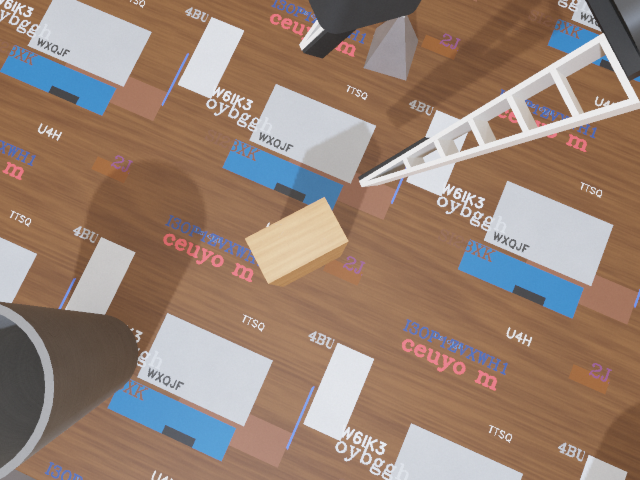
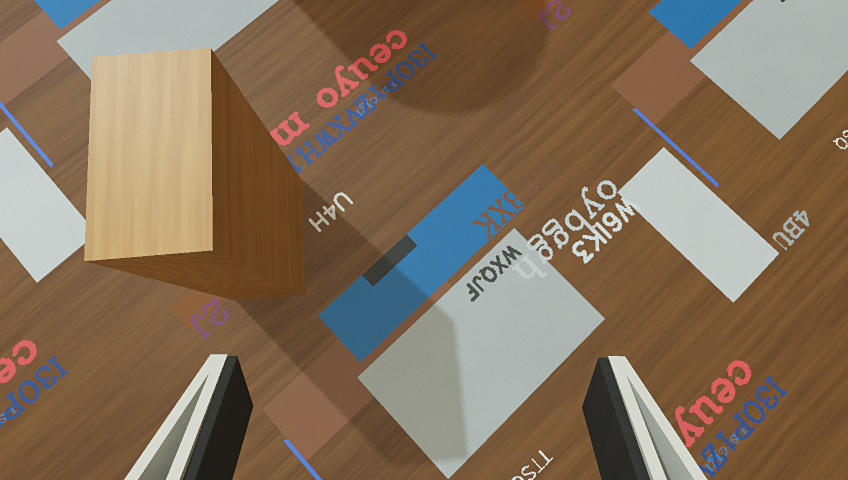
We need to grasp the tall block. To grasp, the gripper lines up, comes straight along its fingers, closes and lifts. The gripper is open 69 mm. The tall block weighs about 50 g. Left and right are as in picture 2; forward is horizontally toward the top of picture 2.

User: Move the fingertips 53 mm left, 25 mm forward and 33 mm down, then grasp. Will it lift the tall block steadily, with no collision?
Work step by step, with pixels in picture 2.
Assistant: Open fingertips: [94, 279] and [349, 280]
Their height above the table: 38 mm
Way in: clear.
The fingers overlap it by 9 mm from their tips.
Width at the pads: 23 mm
Once gripped, the pads press on it head-on.
Weight: about 50 g
Center of mass: [226, 206]
The pads can hold that.
Answer: Yes.

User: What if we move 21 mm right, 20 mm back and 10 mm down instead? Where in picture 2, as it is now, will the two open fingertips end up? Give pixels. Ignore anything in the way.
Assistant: [354, 474] and [679, 475]

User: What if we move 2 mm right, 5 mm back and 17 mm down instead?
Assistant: [277, 398] and [576, 399]
